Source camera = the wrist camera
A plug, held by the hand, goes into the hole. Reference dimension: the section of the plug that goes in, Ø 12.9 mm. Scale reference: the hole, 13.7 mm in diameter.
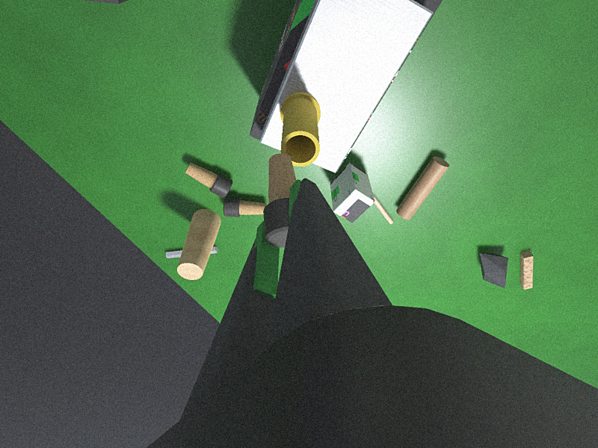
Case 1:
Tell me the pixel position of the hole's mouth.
x=300, y=149
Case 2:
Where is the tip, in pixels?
x=280, y=160
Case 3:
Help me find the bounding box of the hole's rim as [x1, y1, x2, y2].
[284, 135, 315, 163]
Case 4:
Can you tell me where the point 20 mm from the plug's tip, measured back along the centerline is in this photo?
x=284, y=199
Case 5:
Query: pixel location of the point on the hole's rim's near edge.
x=301, y=135
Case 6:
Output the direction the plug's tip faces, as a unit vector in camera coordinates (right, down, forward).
[-0.11, -0.89, 0.45]
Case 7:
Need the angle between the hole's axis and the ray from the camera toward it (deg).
28
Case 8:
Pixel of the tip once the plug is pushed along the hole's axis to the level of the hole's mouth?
x=280, y=154
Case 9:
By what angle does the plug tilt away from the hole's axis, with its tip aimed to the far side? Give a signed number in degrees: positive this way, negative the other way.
-22
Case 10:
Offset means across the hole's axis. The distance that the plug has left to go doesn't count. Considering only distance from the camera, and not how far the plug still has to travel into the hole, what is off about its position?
It is too far from the camera
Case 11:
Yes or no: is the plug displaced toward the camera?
No
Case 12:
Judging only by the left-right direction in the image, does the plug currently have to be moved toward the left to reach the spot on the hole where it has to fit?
No
